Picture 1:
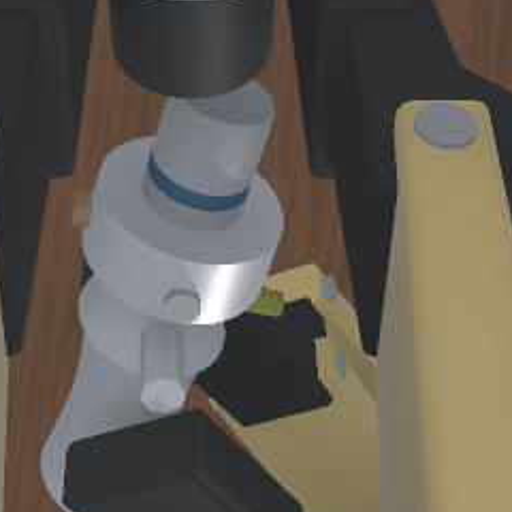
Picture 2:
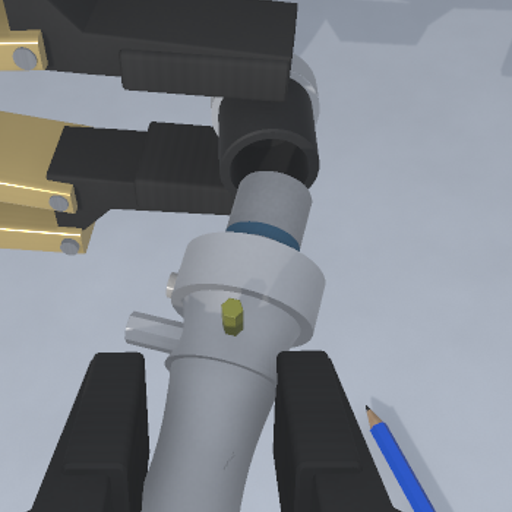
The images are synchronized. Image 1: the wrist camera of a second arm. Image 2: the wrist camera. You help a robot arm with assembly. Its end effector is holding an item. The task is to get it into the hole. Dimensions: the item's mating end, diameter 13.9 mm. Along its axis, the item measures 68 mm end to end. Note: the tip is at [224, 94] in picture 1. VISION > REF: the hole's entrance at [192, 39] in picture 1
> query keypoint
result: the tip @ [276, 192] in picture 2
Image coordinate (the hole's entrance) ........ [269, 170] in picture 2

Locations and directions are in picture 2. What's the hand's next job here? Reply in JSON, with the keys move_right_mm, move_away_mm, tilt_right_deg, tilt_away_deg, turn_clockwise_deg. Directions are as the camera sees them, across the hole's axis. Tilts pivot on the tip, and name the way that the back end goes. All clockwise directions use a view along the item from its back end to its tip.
{"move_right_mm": -1.0, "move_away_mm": 4.2, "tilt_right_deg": 17, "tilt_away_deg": -14, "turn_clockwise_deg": 0}
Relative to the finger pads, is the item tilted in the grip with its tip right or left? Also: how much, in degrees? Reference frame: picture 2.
right, 16°
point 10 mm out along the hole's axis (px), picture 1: [192, 93]
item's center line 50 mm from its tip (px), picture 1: [131, 380]
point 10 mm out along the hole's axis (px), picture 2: [272, 206]
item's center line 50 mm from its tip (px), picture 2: [205, 447]
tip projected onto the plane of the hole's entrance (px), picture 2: [273, 154]
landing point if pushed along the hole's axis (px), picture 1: [226, 36]
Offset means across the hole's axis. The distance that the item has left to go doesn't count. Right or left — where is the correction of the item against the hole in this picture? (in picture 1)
Left
